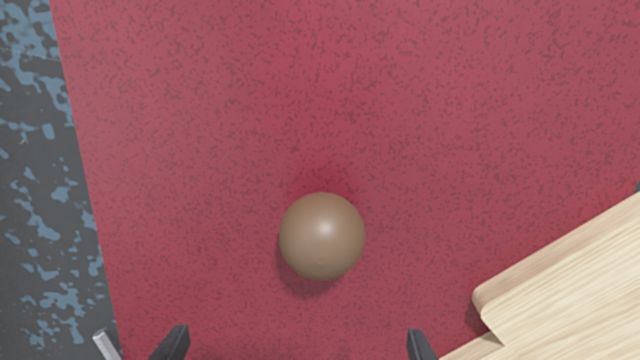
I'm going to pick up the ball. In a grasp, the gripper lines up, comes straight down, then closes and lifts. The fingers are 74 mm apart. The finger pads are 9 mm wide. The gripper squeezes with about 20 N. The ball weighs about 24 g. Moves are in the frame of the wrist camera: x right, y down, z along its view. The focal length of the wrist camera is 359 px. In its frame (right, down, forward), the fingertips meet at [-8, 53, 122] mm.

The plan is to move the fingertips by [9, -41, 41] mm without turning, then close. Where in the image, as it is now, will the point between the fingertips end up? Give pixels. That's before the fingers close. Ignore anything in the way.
[323, 205]

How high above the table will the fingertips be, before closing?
28 mm

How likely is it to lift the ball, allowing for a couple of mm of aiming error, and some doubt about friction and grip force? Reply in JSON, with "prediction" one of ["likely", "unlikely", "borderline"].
{"prediction": "unlikely"}
